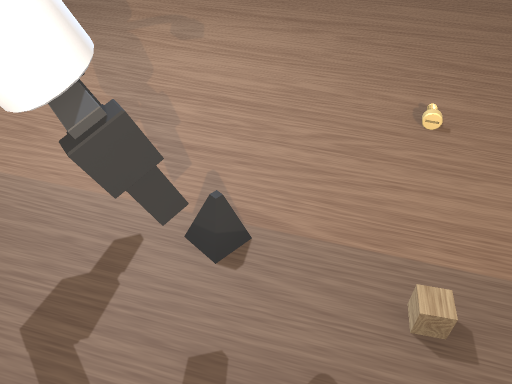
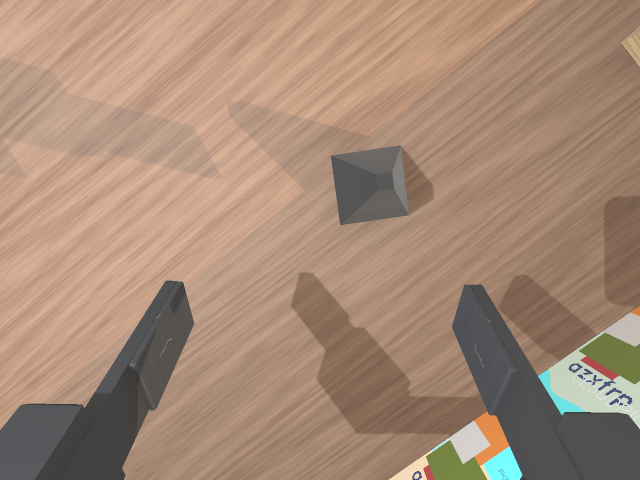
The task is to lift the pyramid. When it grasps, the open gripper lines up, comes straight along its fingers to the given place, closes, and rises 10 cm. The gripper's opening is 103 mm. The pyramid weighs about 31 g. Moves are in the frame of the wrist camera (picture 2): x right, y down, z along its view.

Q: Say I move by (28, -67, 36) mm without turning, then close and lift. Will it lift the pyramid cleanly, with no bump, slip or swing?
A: Yes.
